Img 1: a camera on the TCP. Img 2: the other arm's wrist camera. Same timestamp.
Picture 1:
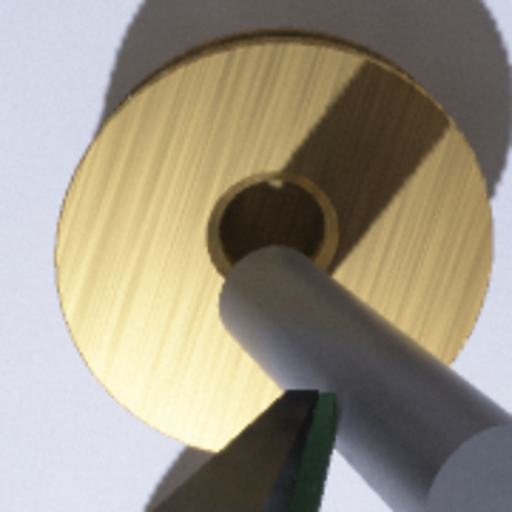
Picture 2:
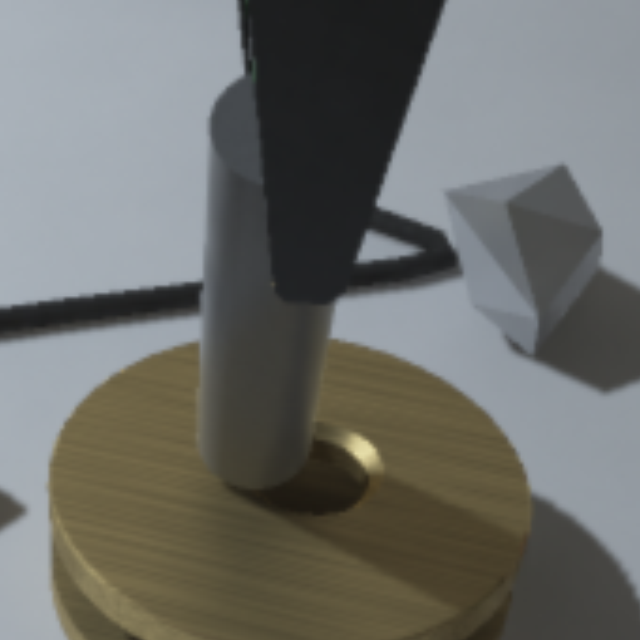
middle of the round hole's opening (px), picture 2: (311, 466)
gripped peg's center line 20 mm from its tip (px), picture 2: (264, 339)
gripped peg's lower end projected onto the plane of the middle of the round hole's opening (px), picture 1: (269, 286)
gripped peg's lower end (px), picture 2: (253, 438)
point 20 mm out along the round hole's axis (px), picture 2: (329, 322)
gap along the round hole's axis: 3.6 mm
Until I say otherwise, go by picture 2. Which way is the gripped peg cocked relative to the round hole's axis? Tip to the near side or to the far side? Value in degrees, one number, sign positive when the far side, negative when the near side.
+20.2
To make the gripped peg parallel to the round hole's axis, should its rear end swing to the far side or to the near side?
far side
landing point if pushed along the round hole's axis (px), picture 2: (251, 462)
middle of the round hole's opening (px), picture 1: (273, 234)
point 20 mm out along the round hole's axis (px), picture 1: (275, 287)
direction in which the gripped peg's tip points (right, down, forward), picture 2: [0.02, 0.43, 0.90]
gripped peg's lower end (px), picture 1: (269, 296)
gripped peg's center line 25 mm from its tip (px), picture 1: (356, 375)
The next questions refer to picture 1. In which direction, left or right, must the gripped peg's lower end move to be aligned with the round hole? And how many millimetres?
right, 0.7 mm
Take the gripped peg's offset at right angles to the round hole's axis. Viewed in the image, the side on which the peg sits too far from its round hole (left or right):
Left
